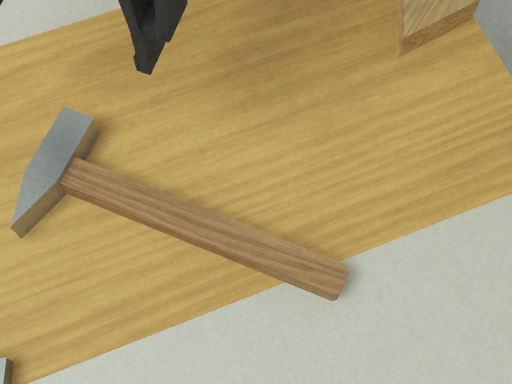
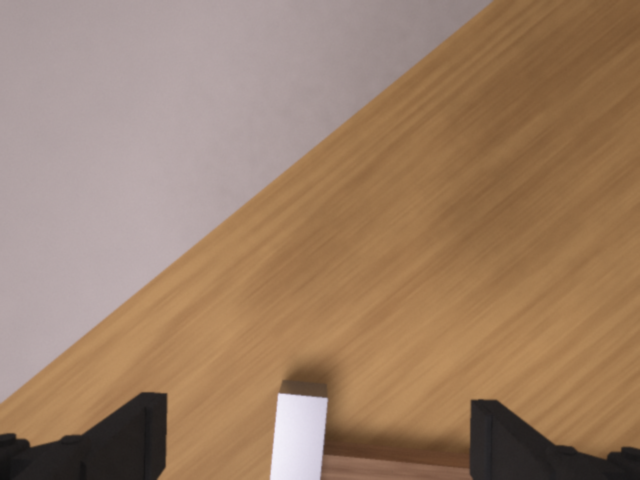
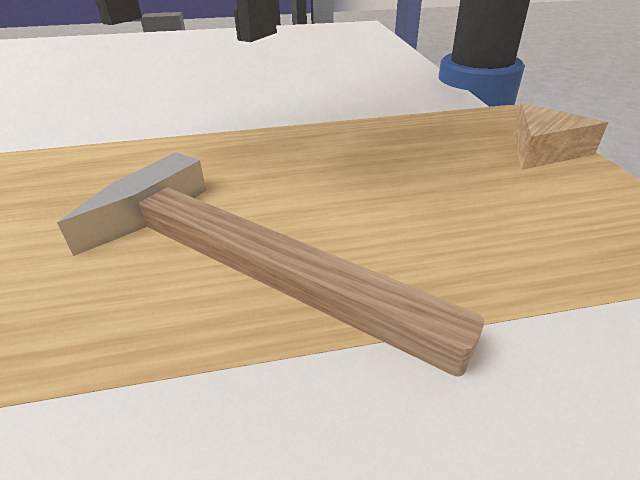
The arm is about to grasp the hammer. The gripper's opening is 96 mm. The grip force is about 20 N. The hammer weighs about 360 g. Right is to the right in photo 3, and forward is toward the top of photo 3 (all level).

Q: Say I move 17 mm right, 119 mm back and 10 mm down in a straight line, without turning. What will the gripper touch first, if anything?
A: Nothing
